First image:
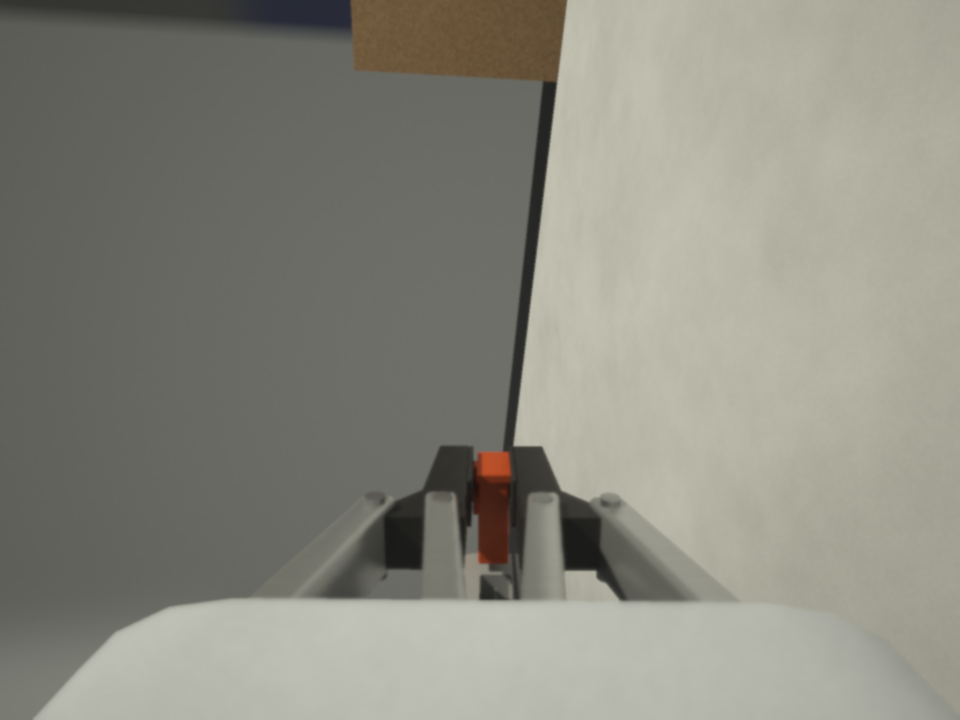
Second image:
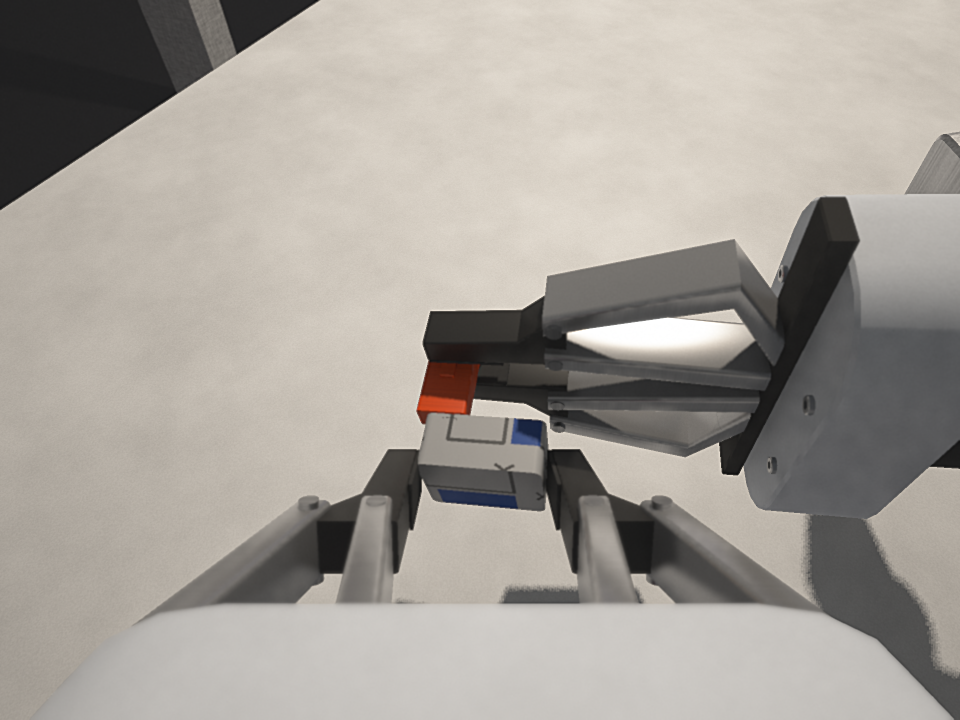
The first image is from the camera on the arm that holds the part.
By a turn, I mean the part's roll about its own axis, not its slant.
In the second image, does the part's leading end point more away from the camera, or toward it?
toward
